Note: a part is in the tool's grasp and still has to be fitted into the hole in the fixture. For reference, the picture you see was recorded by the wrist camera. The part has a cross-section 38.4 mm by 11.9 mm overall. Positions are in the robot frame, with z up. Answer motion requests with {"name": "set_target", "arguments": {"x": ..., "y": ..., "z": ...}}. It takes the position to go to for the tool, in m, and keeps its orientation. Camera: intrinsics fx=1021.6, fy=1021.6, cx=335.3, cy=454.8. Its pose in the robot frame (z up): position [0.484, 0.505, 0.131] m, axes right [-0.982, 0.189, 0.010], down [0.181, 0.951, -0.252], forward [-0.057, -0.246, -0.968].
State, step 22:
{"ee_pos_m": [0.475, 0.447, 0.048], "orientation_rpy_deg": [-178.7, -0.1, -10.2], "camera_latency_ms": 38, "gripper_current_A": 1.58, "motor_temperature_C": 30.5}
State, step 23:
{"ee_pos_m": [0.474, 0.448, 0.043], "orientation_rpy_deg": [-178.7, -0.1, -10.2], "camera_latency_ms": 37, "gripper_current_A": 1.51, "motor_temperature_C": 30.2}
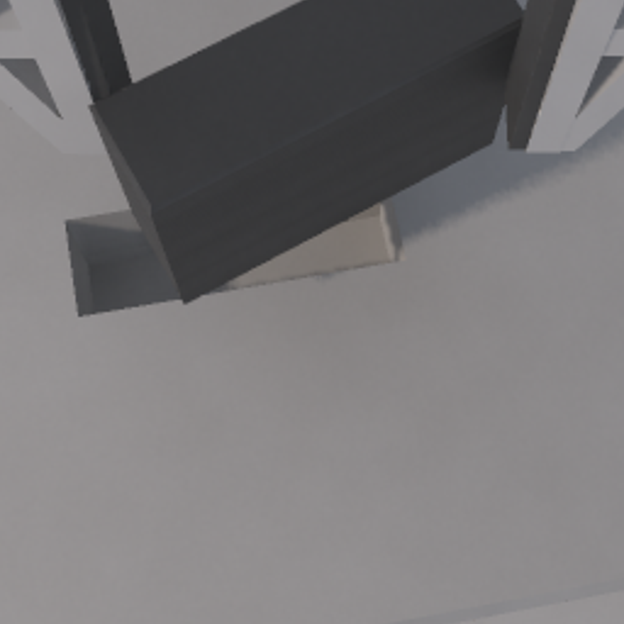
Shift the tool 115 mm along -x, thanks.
{"name": "set_target", "arguments": {"x": 0.359, "y": 0.448, "z": 0.043}}
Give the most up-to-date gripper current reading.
1.51 A
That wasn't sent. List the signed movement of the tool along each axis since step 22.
[-0.001, 0.001, -0.005]
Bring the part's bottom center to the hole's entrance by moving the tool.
{"name": "set_target", "arguments": {"x": 0.484, "y": 0.448, "z": 0.032}}
